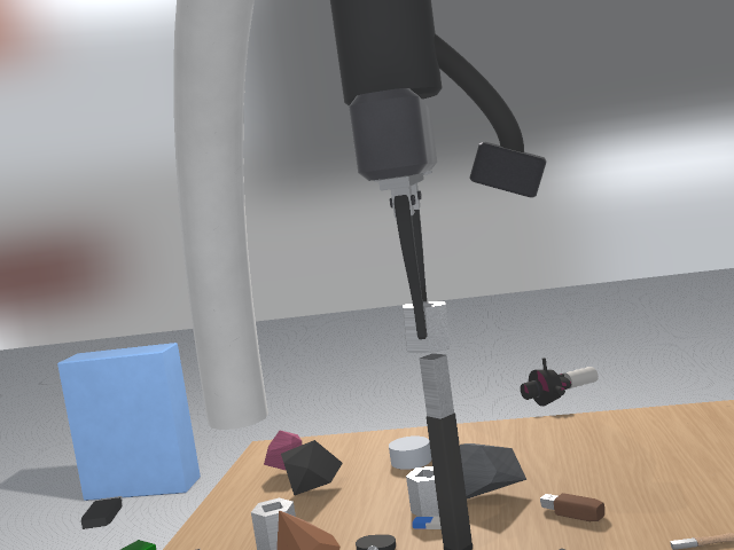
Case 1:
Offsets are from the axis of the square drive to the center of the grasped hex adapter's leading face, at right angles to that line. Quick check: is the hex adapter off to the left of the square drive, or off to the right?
It's off to the left.

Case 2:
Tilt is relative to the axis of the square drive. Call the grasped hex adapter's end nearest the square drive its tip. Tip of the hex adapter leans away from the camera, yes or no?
No

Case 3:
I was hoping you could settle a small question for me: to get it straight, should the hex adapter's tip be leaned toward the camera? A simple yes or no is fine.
No

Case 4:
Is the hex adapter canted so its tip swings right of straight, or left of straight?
Left

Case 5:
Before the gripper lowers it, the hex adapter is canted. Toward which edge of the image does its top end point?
Right
